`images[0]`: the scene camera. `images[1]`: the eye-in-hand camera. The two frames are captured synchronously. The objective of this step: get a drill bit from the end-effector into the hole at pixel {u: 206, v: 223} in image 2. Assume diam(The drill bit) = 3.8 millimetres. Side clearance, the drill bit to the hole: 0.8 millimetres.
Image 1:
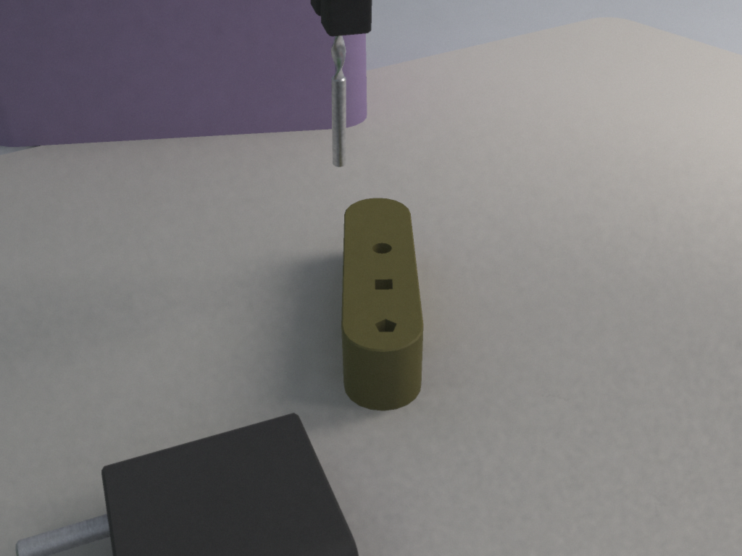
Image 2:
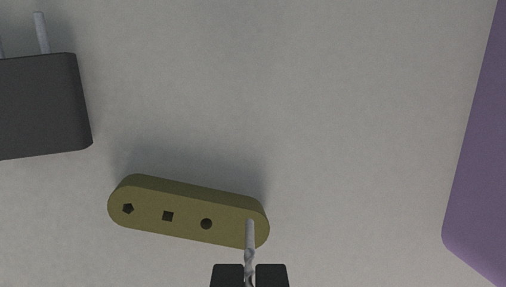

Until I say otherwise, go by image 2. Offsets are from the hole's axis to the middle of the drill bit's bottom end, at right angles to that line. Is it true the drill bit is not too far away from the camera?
Yes
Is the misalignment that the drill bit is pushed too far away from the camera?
No
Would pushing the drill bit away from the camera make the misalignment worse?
No
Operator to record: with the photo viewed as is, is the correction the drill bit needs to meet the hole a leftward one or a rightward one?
Leftward
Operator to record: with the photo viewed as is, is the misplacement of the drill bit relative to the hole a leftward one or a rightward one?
Rightward
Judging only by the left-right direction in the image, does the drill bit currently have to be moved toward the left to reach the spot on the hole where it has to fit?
Yes
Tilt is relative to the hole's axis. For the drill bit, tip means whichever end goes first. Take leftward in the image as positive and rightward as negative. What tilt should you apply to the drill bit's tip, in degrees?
6°
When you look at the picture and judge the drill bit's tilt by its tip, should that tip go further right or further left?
The tip should go further left.
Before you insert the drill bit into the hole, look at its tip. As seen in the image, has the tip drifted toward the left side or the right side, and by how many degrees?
The right side, 6 degrees
